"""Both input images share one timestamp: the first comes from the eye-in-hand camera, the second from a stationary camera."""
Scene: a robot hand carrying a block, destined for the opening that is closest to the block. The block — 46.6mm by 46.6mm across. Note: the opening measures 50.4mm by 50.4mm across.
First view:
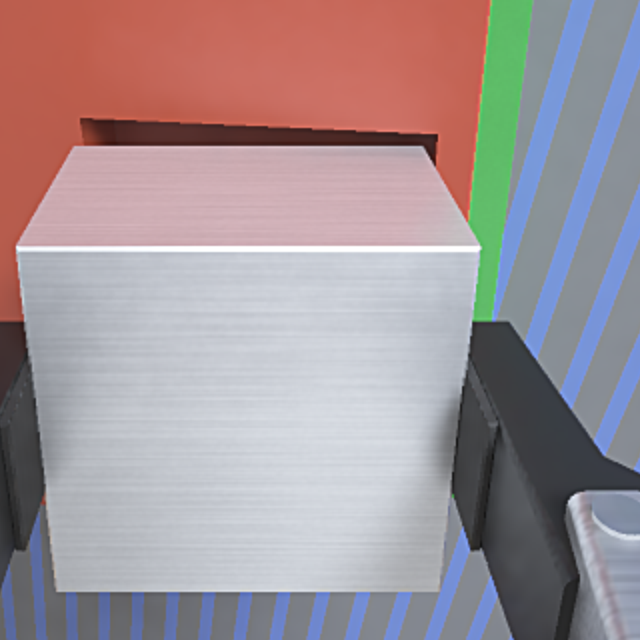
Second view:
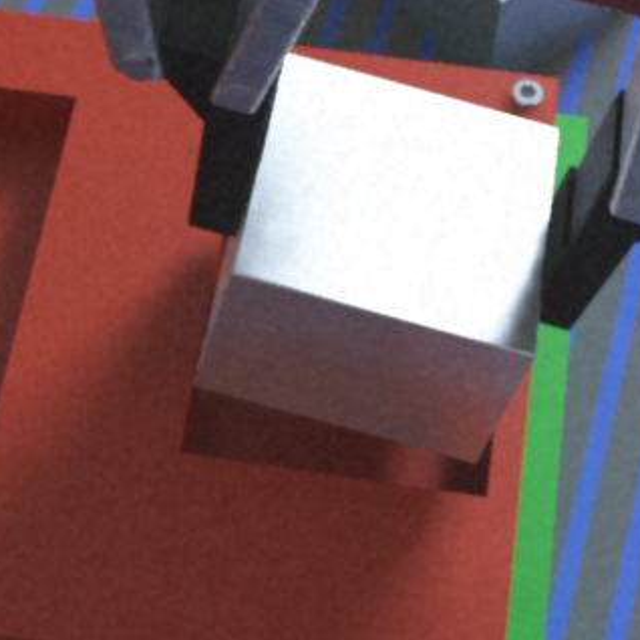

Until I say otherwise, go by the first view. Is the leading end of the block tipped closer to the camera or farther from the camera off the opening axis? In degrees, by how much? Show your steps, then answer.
If it were straight, the block would be seen about 39° from end-on
It's seen about 30° from end-on
Its rear end leans 39 - 30 = 9° closer to the camera, so its leading end points farther from the camera
So: Farther, 9 degrees

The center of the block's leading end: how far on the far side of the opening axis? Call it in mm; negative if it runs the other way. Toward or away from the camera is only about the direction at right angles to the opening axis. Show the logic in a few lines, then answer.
The first view: leading end at (248, 297), opening at (257, 275)
The second view: leading end at (355, 311), opening at (352, 340)
Let g be the gap along the axis, d the offset away from the first view's camera, and s the offset to the right in the first view
s ≈ -0.4 mm
In the first view it looks 3.5 mm out along the axis: 0.6 g + 0.8 d = 3.5
In the second view it looks 4.9 mm out along the axis: 0.5 g - 0.81 d - 0.3 s = 4.9
Solving: g = 7.5 mm, d = -1.3 mm
So: -1.3

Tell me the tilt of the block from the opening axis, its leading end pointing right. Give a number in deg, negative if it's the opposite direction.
-9

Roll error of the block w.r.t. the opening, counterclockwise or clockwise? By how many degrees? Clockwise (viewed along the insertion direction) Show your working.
Across its leading end, its midline runs from (87, 297) to (409, 297)
Matched to the opening, that would run from (87, 301) to (409, 293)
So it's rolled about 2° clockwise
So: Clockwise, 2 degrees

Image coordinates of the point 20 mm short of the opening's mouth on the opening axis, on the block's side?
(230, 362)

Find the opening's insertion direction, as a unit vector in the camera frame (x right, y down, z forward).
[0.19, -0.49, 0.85]

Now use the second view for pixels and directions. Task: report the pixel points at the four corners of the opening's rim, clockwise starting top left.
(229, 198), (514, 235), (487, 497), (178, 452)

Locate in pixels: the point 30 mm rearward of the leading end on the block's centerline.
(402, 200)

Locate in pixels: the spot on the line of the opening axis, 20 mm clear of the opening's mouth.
(356, 278)

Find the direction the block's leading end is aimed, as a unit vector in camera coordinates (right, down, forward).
[-0.19, 0.62, 0.76]

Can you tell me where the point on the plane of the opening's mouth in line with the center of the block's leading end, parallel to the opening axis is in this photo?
(353, 333)

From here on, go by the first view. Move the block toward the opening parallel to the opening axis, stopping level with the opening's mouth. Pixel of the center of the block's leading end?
(257, 268)

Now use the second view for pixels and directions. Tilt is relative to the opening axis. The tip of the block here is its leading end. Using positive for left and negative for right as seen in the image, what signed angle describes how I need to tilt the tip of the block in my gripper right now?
-12°

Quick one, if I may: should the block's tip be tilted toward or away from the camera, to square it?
Away

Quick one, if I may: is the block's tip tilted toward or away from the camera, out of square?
Toward
